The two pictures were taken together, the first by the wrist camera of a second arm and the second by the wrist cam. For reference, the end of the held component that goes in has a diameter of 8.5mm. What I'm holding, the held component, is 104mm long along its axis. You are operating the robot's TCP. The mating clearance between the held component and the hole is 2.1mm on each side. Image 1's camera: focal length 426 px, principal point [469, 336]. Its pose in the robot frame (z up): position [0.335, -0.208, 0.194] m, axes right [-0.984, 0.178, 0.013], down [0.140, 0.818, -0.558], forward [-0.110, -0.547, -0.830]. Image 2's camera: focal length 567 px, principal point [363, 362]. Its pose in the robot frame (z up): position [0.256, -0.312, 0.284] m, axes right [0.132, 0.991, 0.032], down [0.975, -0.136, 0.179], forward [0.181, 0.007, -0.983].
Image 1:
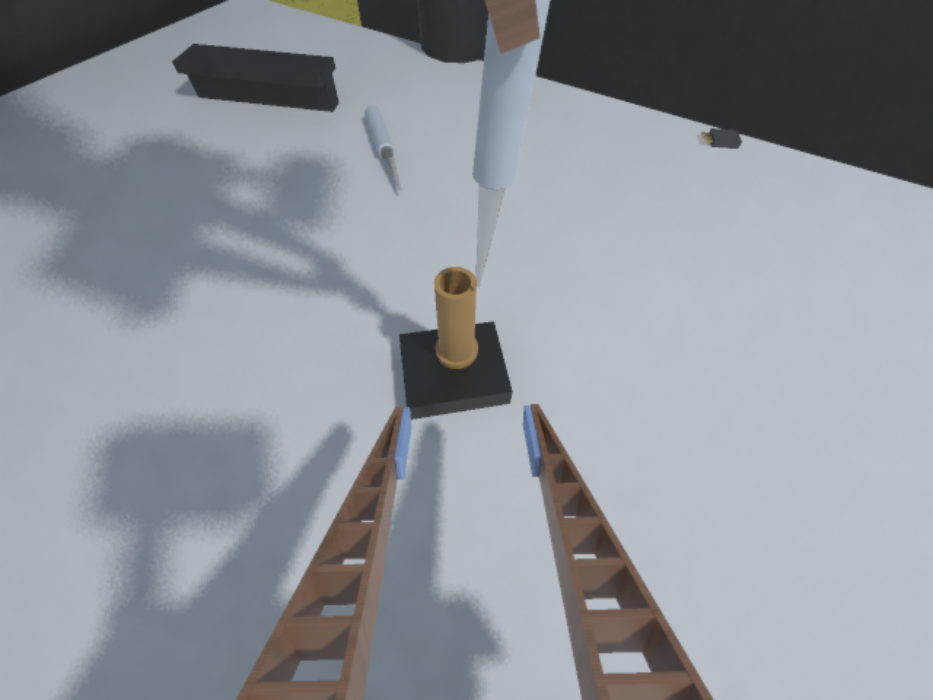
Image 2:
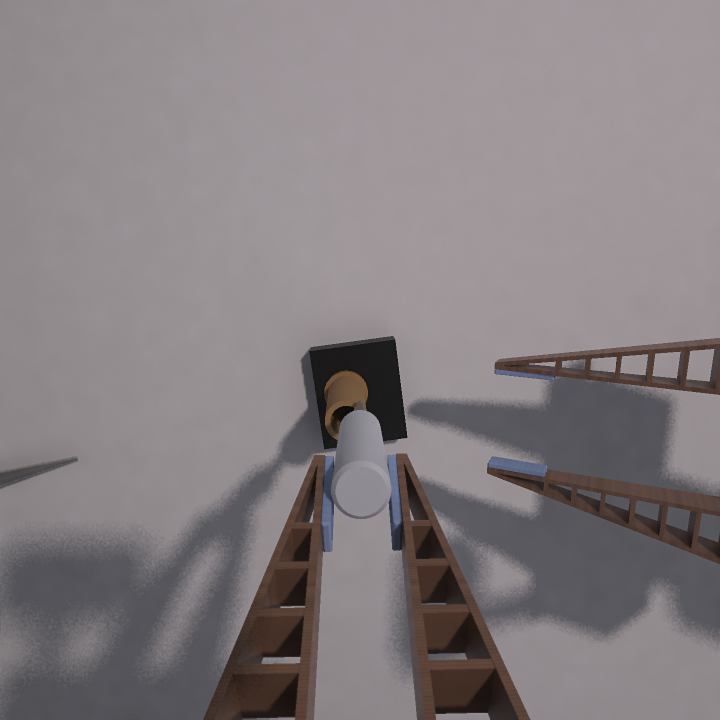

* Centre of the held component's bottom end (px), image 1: [477, 285]
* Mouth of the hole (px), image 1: [455, 282]
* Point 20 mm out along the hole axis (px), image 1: [454, 245]
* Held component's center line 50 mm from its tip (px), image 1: [494, 170]
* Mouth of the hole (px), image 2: [346, 421]
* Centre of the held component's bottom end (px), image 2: [359, 402]
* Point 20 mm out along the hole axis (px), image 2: [346, 436]
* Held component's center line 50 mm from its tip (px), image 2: [360, 431]
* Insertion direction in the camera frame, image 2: [-0.03, -0.18, 0.98]
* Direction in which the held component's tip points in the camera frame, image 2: [-0.01, -0.11, 0.99]
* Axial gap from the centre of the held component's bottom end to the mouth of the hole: 4 mm
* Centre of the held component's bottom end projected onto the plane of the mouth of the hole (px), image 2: [359, 400]
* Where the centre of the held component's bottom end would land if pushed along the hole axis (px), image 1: [477, 291]
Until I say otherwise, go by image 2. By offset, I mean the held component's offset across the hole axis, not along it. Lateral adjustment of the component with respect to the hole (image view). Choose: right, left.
Left
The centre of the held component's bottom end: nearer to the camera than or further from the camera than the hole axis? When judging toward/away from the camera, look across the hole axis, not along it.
Nearer
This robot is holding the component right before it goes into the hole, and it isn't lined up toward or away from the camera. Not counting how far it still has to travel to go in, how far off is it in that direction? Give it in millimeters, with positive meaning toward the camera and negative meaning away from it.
+8 mm
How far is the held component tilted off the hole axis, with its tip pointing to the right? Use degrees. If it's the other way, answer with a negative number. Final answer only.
1
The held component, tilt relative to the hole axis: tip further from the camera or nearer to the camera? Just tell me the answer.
Further
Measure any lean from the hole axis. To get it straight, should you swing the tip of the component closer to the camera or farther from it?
closer
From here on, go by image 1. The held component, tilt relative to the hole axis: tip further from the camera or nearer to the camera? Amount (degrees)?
Nearer, 1°
